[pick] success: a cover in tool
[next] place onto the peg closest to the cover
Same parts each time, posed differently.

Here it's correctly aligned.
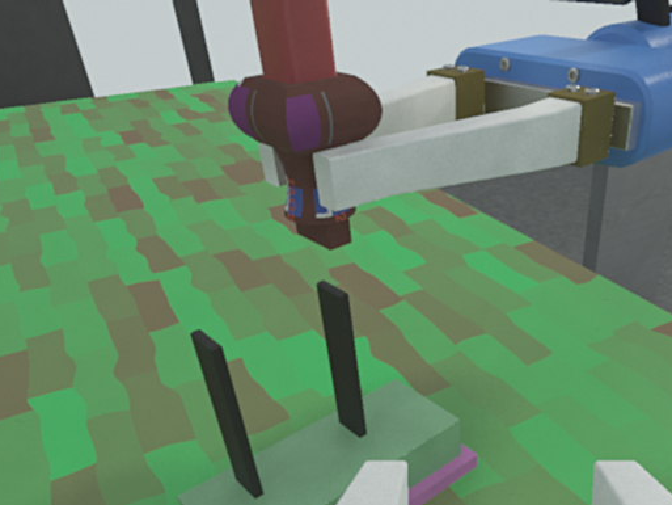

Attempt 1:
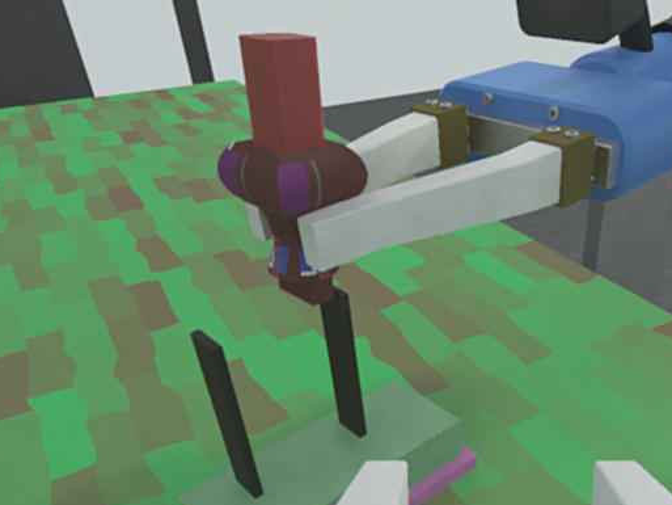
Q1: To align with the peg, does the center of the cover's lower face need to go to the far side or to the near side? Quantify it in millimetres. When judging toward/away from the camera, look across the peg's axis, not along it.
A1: 3.8 mm to the far side

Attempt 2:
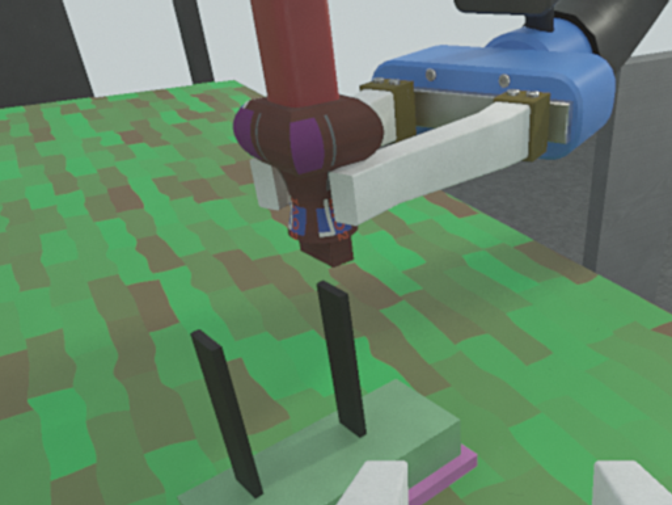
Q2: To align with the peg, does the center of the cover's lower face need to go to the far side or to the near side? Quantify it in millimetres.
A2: 0.0 mm
